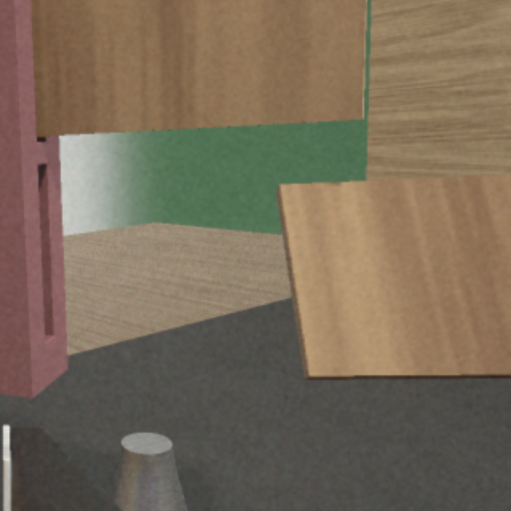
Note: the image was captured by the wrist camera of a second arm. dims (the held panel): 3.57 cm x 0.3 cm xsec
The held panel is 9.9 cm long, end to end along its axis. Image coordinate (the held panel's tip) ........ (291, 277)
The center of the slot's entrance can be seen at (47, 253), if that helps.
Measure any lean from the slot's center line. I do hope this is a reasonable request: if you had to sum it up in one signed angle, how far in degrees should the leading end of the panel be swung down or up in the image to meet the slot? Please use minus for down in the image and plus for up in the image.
+4°

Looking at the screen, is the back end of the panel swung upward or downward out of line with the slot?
upward

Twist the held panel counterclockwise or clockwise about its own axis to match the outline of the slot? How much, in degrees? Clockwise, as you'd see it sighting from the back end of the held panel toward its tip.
32 deg counterclockwise

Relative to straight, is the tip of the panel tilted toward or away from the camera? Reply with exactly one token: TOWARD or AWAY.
TOWARD

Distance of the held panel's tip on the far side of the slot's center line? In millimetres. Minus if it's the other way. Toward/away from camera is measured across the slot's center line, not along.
-4

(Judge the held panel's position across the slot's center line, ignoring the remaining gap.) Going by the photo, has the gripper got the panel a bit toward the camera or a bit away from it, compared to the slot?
A bit toward the camera, 4 mm.

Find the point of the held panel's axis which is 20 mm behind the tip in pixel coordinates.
(411, 274)

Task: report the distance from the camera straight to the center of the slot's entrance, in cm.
14.7 cm

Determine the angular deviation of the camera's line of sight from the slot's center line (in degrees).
66

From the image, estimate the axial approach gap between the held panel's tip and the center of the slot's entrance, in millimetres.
49

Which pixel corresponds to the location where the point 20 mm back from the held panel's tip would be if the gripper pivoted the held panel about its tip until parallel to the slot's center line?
(423, 283)

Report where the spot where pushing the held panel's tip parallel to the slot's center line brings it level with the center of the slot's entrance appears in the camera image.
(39, 266)

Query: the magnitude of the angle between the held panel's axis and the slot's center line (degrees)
20
